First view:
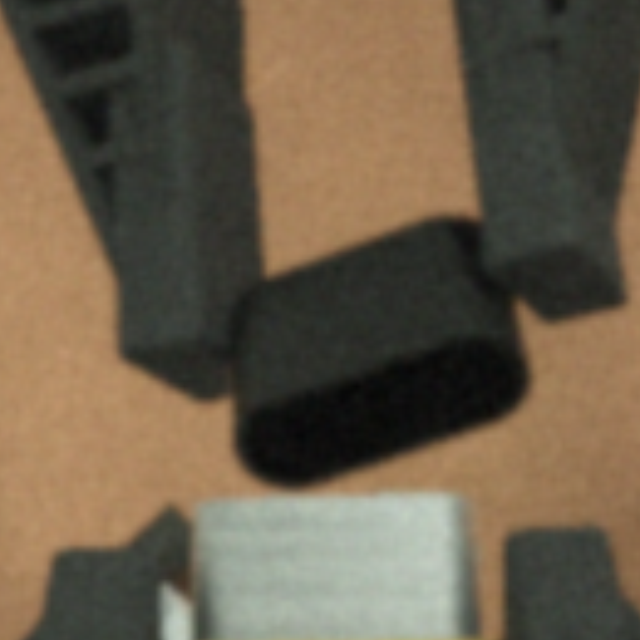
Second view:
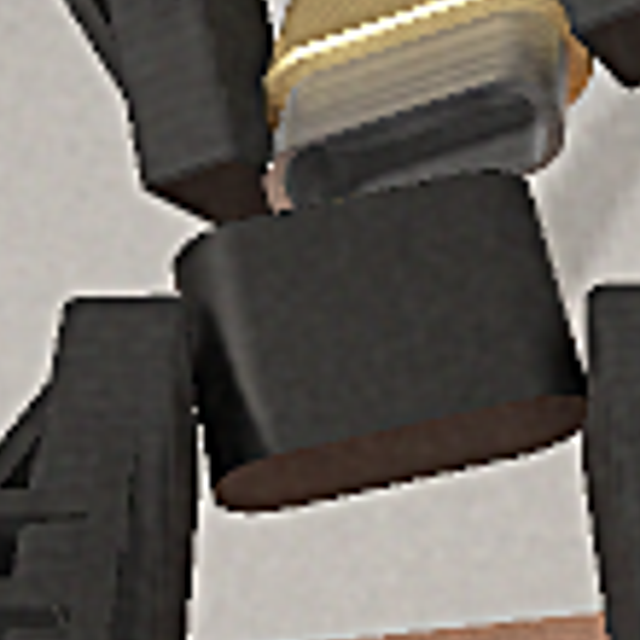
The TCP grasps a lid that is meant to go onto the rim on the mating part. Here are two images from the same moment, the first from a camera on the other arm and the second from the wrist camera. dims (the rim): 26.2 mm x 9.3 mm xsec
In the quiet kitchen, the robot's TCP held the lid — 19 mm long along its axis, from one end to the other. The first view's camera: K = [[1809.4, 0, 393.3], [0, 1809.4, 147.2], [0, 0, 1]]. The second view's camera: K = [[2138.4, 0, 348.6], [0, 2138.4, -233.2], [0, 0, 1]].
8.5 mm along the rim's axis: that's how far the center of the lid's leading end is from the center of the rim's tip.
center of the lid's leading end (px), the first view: (381, 413)
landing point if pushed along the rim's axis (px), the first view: (383, 504)
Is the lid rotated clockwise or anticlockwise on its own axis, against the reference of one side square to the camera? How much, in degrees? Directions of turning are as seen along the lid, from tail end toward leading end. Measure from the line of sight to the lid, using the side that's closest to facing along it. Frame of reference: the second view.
4° clockwise
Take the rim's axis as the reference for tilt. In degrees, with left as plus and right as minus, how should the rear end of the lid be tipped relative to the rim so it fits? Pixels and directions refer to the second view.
+21°
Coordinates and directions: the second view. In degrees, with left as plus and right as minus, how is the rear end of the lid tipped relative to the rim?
-21°
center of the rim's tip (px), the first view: (335, 505)
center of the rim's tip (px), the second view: (413, 159)
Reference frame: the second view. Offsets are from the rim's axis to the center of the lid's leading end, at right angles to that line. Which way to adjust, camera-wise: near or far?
Near.
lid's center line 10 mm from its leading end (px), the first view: (373, 346)
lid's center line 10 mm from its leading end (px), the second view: (380, 346)
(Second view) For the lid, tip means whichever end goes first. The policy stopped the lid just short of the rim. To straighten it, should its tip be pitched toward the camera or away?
Its tip should be pitched away from the camera.
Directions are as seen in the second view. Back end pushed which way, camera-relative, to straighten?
Toward the camera.
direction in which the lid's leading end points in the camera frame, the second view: [-0.21, -0.78, 0.59]
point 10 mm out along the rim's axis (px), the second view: (403, 225)
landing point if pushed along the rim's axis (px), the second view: (363, 173)
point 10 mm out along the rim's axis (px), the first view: (333, 398)
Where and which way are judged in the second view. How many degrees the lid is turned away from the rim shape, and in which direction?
20° clockwise
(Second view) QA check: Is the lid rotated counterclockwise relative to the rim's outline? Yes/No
No
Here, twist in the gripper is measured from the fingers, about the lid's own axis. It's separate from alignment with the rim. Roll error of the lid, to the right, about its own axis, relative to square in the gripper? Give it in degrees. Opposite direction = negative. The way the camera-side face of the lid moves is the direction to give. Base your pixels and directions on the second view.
-1
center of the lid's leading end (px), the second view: (352, 228)
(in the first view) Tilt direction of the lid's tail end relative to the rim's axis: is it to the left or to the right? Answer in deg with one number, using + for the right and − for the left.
-3
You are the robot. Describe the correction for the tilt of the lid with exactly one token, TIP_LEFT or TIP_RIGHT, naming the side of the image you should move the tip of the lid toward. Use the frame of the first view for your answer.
TIP_LEFT
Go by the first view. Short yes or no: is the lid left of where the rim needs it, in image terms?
No
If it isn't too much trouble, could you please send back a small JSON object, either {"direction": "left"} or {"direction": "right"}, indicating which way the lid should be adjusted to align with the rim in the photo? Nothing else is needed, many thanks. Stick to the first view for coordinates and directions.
{"direction": "left"}
